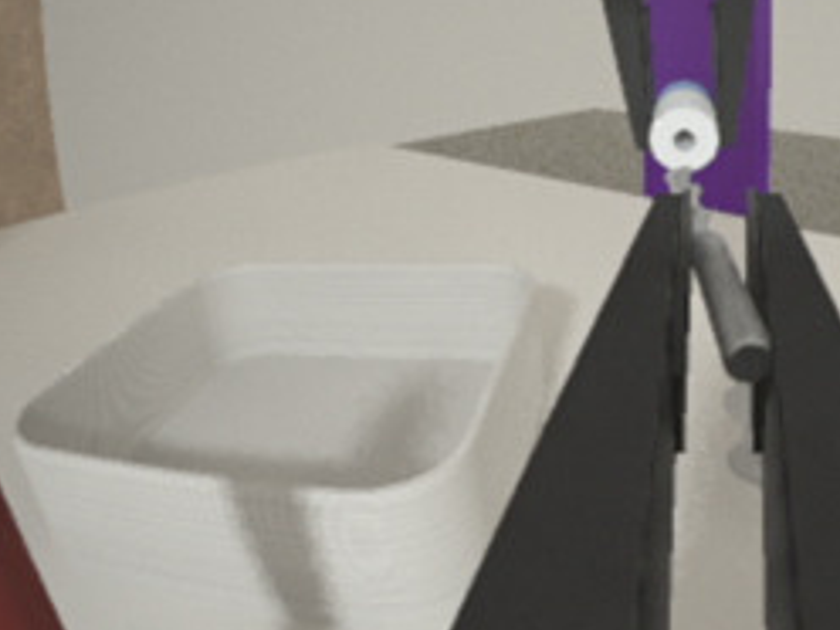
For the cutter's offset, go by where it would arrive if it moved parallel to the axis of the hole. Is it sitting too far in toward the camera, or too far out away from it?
Too far in toward the camera
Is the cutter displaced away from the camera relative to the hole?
No
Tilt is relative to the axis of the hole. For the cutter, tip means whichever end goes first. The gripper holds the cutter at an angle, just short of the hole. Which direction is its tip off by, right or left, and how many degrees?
Left, 6 degrees
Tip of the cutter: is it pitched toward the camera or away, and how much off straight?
Away, 4°
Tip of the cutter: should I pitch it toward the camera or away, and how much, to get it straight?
Toward, 4°
